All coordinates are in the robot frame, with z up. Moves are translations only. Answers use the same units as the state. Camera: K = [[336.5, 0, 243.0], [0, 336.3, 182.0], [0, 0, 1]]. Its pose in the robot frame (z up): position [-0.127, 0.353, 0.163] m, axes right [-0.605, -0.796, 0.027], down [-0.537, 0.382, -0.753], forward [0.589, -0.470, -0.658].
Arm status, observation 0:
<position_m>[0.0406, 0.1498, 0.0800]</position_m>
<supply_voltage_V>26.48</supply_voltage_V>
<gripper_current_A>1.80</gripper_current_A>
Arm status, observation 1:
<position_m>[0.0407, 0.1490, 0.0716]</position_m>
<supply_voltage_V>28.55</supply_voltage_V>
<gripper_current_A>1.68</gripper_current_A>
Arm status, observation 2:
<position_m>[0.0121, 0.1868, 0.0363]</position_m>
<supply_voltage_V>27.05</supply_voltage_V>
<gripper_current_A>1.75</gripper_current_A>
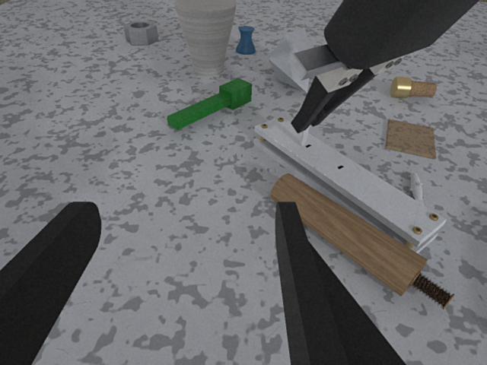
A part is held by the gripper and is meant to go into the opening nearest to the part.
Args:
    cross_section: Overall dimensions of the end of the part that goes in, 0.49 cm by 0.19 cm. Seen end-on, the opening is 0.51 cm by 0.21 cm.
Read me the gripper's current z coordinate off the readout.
0.0363 m
